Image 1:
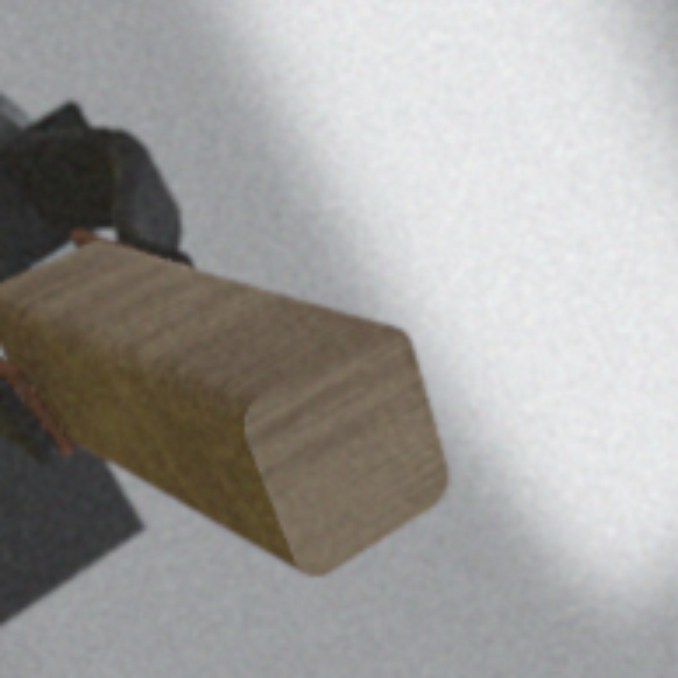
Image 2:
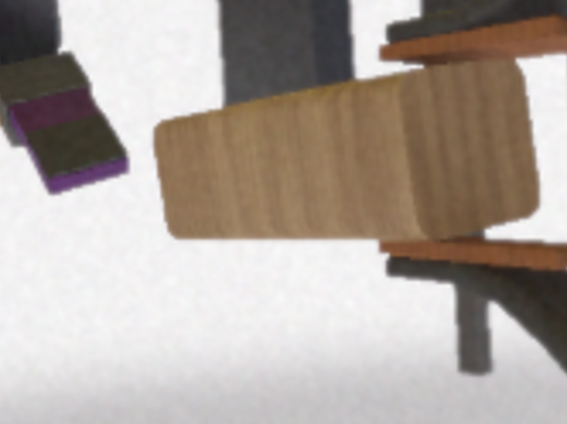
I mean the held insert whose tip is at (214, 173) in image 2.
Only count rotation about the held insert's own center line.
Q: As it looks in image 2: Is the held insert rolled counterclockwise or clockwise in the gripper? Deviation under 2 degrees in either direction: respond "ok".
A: Counterclockwise
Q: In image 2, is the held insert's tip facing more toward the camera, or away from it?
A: Away
